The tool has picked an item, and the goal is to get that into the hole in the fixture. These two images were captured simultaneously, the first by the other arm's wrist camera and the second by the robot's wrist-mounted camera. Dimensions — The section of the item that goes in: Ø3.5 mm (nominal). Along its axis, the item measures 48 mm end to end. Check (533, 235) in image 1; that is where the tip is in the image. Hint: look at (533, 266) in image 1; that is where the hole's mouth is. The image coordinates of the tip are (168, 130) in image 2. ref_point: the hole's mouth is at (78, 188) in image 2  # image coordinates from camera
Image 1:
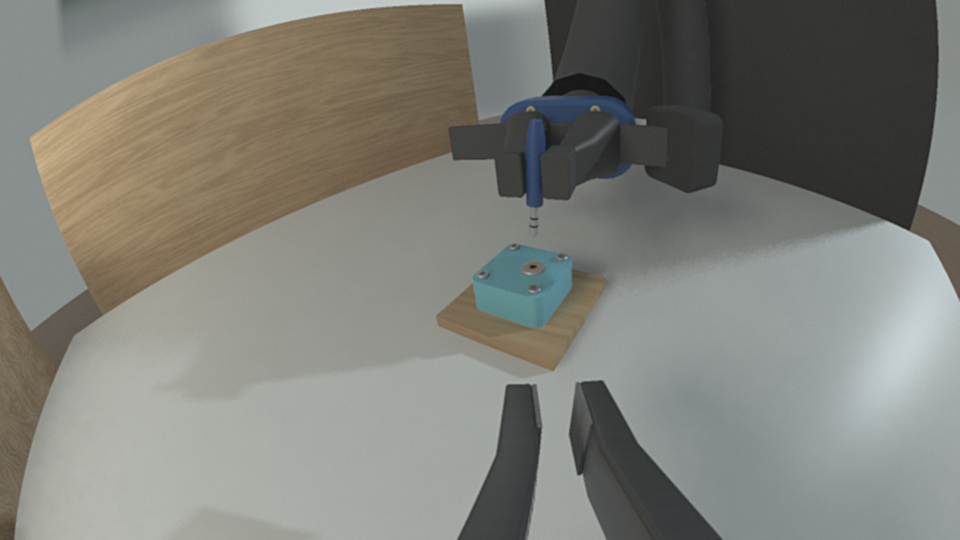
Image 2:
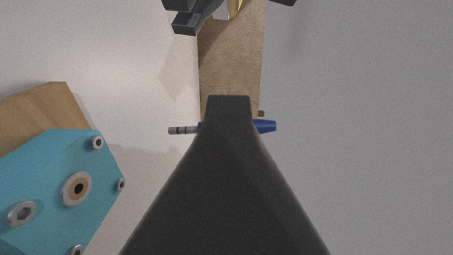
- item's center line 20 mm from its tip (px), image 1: (534, 190)
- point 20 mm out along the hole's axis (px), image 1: (531, 232)
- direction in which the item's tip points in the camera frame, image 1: [0.05, 0.82, 0.57]
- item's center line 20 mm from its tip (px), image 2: (212, 128)
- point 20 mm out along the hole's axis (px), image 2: (129, 189)
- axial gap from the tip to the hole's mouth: 31.5 mm
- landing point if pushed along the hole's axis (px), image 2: (100, 129)
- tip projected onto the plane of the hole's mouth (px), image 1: (536, 296)
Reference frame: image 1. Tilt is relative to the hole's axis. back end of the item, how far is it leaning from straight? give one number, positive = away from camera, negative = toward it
-2°
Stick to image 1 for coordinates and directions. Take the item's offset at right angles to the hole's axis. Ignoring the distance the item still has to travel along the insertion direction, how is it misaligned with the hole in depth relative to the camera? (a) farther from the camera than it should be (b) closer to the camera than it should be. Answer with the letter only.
b
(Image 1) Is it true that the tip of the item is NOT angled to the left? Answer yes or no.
no
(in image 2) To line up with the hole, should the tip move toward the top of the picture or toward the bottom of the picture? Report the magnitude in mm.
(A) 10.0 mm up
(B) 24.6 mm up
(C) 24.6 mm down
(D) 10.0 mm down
C
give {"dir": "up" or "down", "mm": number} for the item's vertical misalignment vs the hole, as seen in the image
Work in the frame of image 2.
{"dir": "up", "mm": 24.6}
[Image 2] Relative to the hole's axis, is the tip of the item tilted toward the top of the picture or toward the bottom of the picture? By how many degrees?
3° down
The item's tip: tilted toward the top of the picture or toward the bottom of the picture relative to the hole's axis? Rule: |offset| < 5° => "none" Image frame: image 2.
none
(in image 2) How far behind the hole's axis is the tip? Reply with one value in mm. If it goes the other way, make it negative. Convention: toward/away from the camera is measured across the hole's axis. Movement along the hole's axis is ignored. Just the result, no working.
5.8
